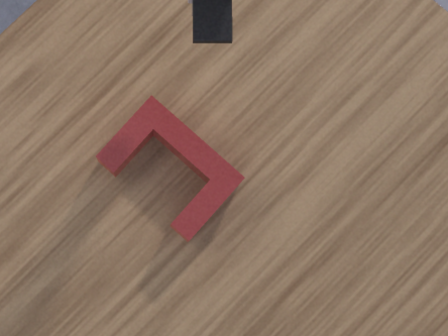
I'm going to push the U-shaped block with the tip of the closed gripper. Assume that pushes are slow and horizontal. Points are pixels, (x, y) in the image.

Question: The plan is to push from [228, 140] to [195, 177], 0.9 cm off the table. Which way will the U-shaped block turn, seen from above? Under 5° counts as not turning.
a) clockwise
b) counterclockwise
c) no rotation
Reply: a
